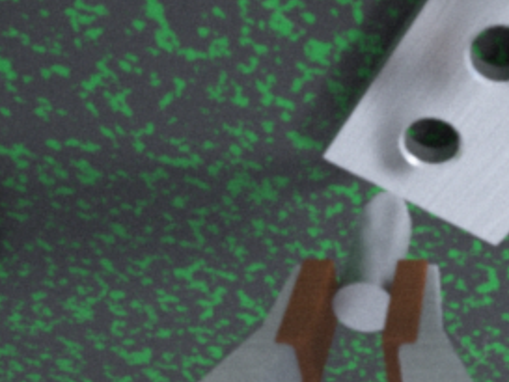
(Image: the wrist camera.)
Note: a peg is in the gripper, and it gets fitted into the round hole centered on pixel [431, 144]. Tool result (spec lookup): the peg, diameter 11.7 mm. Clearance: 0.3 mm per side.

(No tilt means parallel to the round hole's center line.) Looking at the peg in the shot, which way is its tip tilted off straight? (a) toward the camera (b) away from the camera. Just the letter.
b
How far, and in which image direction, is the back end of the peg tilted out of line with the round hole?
2° to the left
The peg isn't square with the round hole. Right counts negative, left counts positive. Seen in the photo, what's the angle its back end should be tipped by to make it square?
-2°
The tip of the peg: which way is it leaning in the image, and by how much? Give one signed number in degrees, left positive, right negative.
-2°
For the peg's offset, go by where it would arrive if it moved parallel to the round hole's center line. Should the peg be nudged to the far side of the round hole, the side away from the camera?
No
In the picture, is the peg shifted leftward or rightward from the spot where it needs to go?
It's shifted leftward.
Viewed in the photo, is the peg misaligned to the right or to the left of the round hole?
Left
